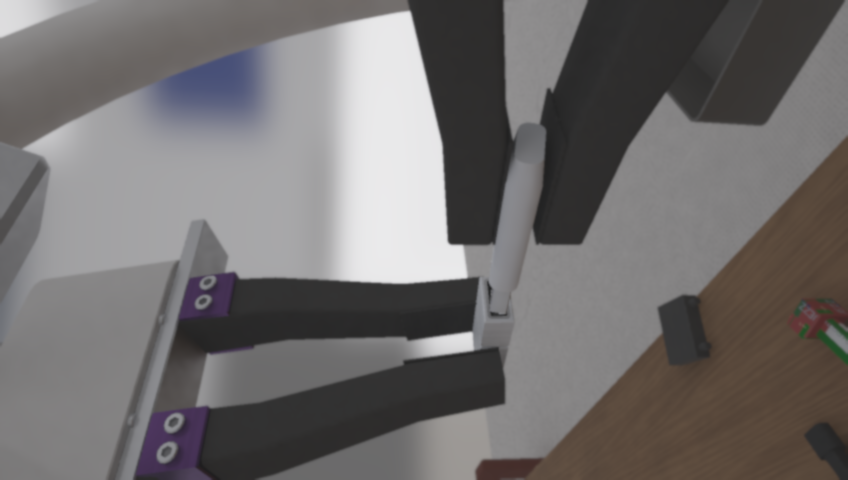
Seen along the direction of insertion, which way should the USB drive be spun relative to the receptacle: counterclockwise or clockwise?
It should be spun counterclockwise.
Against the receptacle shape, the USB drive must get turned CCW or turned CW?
CCW
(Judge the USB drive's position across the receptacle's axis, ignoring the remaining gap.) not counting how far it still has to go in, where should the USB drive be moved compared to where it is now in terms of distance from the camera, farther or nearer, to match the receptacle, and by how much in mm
farther, 5.1 mm
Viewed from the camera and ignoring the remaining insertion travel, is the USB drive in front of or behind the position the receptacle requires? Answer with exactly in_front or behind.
in_front
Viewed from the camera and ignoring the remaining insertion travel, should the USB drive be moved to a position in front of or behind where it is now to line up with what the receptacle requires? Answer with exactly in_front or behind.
behind
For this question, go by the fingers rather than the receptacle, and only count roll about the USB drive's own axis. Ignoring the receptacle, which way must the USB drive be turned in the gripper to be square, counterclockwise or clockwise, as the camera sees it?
It must be turned counterclockwise in the gripper.
